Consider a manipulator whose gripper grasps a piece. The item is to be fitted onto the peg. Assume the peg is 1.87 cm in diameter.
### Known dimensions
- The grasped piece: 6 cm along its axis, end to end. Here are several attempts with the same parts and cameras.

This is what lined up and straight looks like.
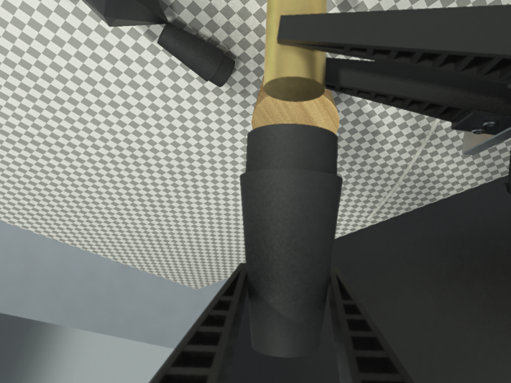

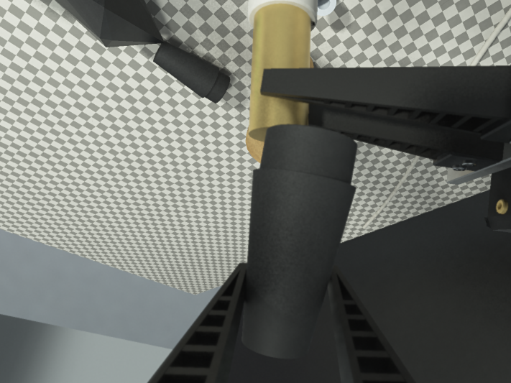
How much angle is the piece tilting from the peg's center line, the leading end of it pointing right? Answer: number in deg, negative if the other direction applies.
8
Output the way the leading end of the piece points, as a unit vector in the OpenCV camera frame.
[0.18, -0.98, 0.06]

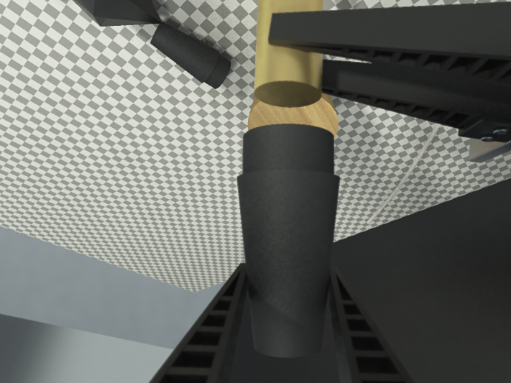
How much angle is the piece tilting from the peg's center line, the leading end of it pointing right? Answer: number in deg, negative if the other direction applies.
-2
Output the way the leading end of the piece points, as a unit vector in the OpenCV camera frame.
[0.00, -1.00, 0.09]

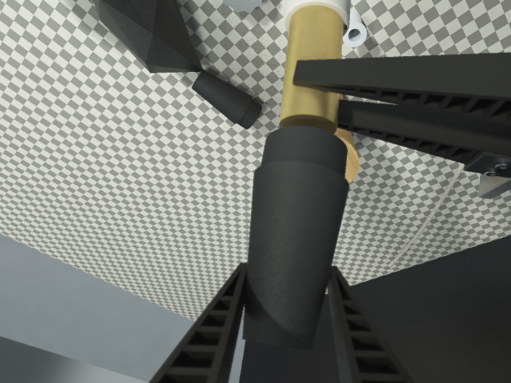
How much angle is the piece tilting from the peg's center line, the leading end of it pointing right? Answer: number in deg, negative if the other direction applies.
3
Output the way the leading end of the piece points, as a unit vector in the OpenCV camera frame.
[0.14, -0.93, 0.34]

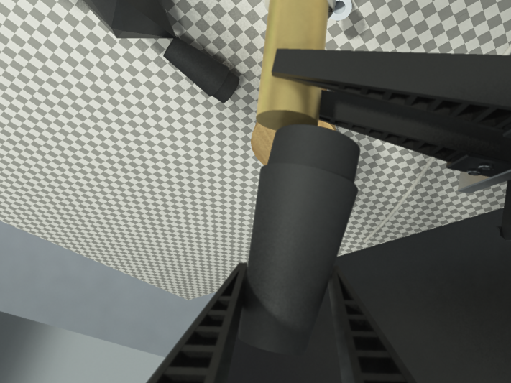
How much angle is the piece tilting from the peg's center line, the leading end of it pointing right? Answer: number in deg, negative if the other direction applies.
7
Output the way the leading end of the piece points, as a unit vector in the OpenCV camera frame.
[0.22, -0.95, 0.21]

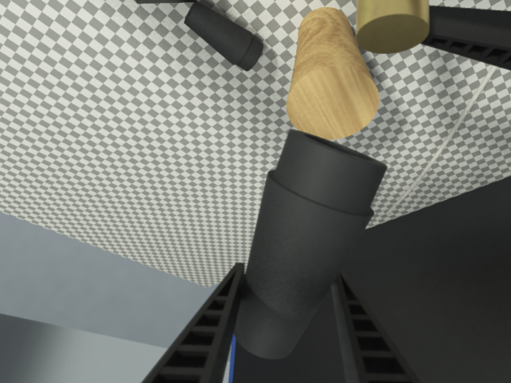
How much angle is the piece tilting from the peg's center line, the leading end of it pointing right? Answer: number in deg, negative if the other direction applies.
22
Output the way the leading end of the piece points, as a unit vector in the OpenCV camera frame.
[0.34, -0.91, -0.25]

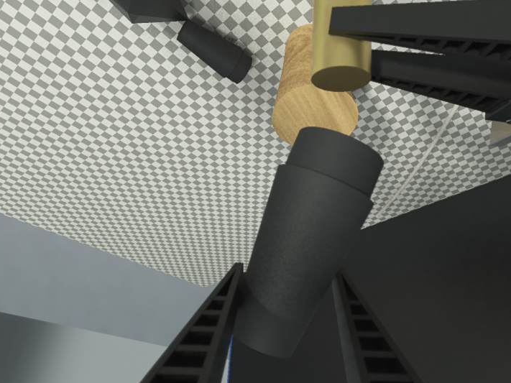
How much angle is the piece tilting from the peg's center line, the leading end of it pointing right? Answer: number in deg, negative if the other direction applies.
21
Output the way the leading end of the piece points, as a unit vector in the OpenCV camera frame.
[0.39, -0.92, 0.10]

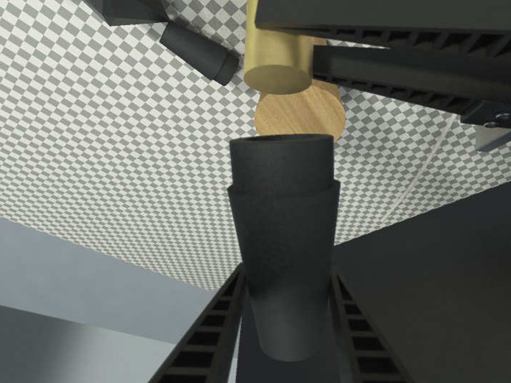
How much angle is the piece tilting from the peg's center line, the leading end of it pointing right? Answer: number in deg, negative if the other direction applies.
-5
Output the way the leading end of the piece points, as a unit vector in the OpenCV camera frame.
[-0.04, -0.97, -0.25]
